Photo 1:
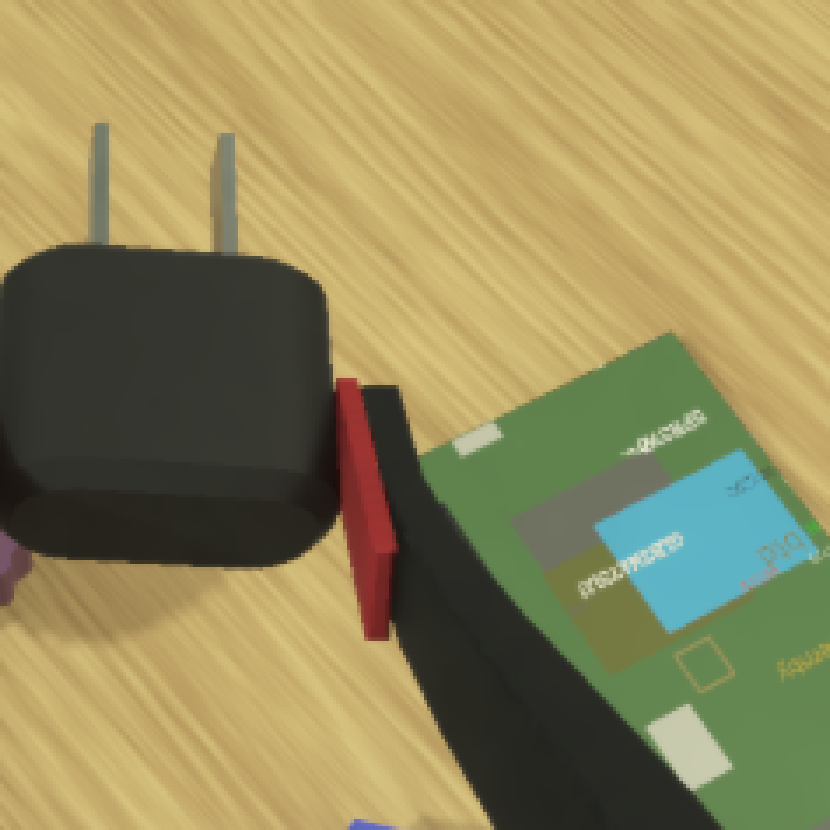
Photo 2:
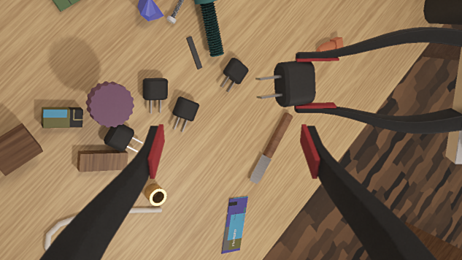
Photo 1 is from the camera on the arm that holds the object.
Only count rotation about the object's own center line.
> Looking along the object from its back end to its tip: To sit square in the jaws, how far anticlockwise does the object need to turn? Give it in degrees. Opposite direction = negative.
+7
